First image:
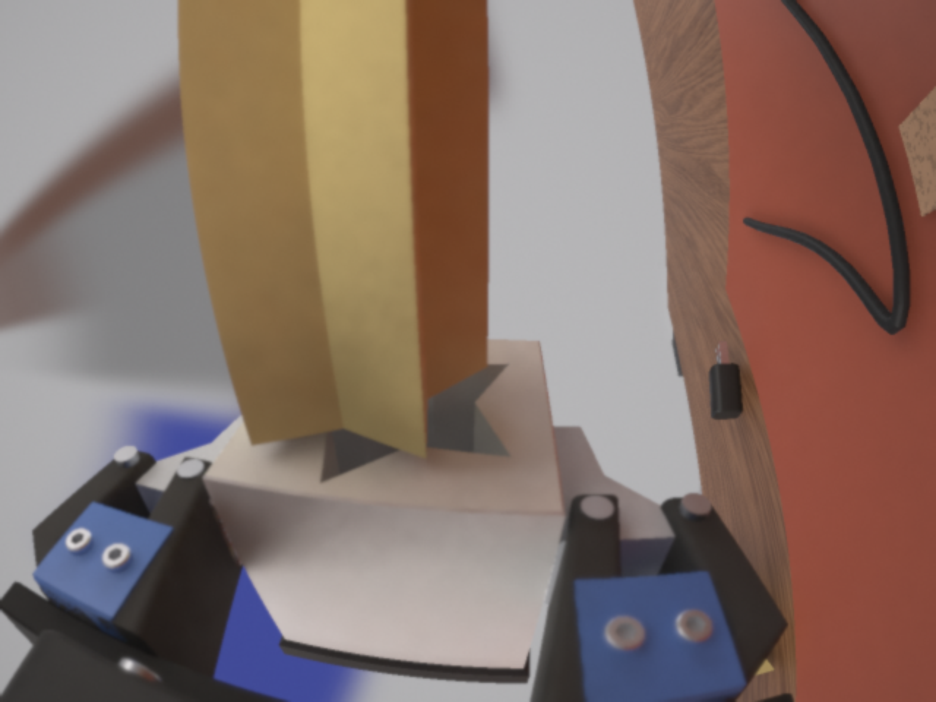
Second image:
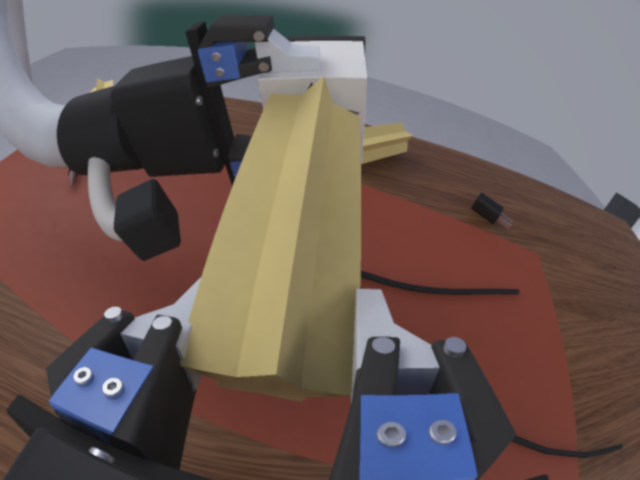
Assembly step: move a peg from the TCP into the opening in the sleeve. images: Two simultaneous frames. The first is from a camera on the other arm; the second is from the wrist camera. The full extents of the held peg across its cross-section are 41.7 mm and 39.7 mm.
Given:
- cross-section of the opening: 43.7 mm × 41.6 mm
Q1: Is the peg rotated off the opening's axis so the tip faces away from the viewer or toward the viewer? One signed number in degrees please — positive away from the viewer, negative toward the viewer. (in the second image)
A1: 1

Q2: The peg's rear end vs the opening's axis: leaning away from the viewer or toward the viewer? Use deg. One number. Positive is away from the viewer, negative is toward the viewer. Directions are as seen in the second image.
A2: -1

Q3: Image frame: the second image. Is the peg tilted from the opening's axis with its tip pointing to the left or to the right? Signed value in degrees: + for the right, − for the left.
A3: 1

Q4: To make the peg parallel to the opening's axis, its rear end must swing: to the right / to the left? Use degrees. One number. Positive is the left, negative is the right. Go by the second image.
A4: -1

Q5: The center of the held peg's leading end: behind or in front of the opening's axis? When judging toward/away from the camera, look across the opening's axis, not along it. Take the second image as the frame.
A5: In front

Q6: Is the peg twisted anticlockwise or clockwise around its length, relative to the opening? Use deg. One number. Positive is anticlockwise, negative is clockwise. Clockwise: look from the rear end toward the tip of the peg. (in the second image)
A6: -17

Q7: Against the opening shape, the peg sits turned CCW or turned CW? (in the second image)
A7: CW
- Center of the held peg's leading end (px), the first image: (362, 384)
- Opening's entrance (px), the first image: (400, 398)
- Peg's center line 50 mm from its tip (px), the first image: (334, 66)
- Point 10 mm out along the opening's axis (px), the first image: (396, 345)
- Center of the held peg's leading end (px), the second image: (312, 116)
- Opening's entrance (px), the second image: (314, 123)
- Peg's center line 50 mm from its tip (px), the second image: (297, 191)
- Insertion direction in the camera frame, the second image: [0.09, -0.80, 0.59]
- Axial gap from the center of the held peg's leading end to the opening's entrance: 0.26 cm
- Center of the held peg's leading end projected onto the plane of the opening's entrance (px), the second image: (312, 113)
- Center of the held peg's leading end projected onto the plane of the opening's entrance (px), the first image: (364, 397)

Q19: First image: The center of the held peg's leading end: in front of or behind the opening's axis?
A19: Behind

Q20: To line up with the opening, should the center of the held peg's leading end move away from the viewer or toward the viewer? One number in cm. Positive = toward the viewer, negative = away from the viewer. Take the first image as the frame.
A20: 0.13
